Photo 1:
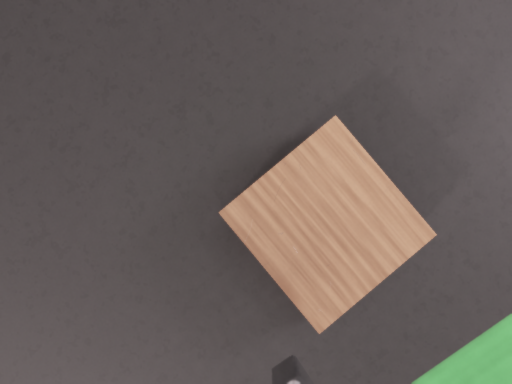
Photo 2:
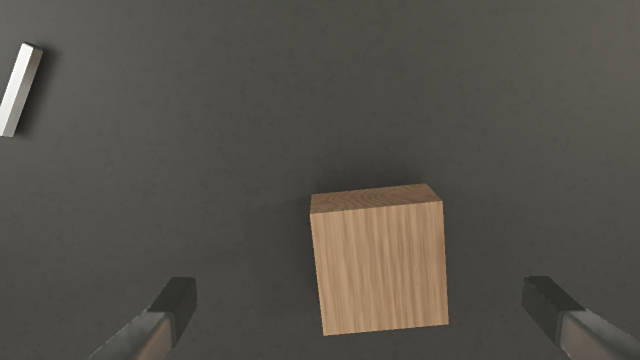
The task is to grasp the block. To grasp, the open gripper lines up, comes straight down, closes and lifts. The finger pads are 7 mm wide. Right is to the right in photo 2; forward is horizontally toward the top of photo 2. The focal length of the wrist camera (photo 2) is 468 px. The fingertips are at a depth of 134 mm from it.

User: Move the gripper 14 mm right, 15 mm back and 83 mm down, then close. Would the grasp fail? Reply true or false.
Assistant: false

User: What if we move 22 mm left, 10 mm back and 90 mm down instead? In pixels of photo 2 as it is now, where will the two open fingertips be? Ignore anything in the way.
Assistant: (202, 227) and (396, 226)

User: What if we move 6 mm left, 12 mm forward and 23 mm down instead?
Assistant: (194, 228) and (476, 226)

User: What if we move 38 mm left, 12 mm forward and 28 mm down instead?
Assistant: (104, 222) and (377, 221)

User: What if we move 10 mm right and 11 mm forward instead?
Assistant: (229, 255) and (560, 253)

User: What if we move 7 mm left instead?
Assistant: (171, 292) and (495, 291)

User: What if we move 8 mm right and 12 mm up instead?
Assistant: (217, 312) and (571, 311)
